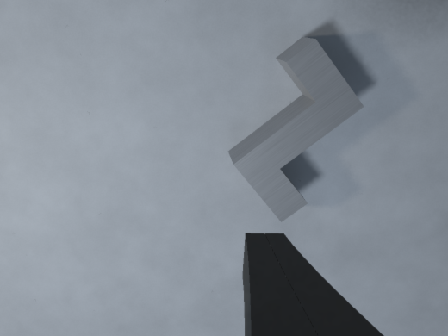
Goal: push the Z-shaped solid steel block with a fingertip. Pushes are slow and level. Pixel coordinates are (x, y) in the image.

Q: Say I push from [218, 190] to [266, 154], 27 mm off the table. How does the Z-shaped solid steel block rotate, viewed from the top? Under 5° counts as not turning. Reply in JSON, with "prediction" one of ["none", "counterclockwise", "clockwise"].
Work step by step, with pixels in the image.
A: In the image, it goes mostly right.
The center of mass is at [291, 130]. Projected to the push's height, it's at [294, 133].
The push's line passes through the center of mass.
Pushing right, through the center of mass, slides it with almost no turn.
Answer: {"prediction": "none"}
